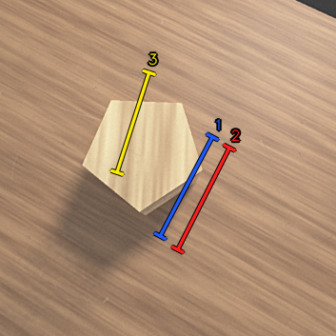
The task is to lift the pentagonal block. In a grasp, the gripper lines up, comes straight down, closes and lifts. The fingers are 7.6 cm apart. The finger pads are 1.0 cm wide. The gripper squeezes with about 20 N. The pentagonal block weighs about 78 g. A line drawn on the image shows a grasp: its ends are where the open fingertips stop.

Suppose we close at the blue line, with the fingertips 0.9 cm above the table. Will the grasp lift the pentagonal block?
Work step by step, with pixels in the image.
Open fingertips: (160, 236) and (212, 136)
Way in: clear.
The fingers overlap it by 3.5 cm from their tips.
They meet a corner or a slope.
That's too steep for friction to hold.
Answer: No
